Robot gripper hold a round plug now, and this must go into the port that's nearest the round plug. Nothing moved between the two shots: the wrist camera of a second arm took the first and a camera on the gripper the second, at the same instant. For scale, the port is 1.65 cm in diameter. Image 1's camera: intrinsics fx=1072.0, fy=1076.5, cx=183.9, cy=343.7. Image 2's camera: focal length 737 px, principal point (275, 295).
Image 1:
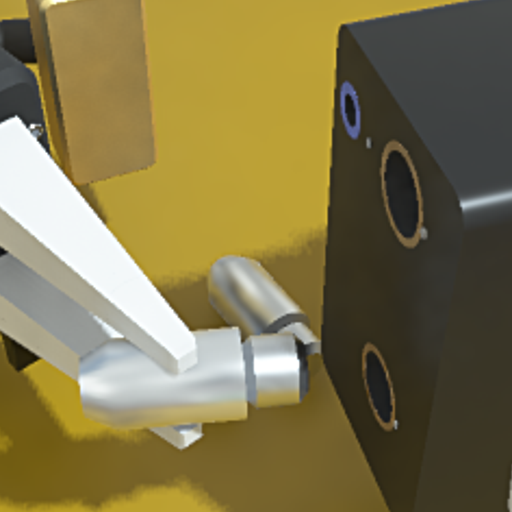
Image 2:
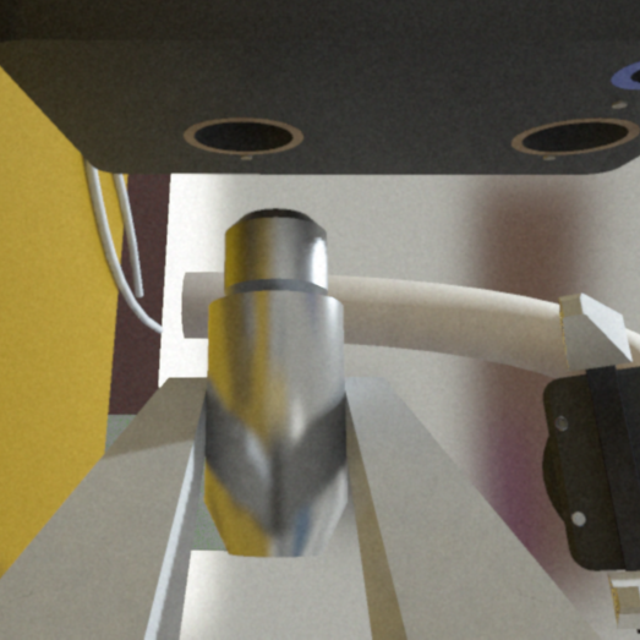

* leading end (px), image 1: (305, 367)
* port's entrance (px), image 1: (378, 386)
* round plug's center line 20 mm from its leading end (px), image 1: (214, 375)
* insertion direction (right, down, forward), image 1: [0.97, -0.21, 0.12]
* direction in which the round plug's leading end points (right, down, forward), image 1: [1.00, -0.09, 0.01]
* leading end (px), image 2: (275, 221)
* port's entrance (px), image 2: (243, 137)
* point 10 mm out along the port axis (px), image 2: (243, 196)
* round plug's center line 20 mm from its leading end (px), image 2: (275, 347)
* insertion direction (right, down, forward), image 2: [0.00, -1.00, 0.09]
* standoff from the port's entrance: 15.2 mm
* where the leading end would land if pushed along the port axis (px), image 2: (275, 126)
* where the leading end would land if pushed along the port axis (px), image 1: (371, 352)
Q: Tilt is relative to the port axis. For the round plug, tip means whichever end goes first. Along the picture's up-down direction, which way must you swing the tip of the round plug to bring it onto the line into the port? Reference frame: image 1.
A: Upward
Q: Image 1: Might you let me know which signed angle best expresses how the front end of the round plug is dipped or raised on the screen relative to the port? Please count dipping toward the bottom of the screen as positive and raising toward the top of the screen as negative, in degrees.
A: +8°
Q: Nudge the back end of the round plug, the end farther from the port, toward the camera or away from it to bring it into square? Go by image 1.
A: Toward the camera
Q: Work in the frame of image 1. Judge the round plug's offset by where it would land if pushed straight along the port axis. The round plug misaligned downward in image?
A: No
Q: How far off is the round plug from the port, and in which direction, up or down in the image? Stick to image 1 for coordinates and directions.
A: 7.8 mm up
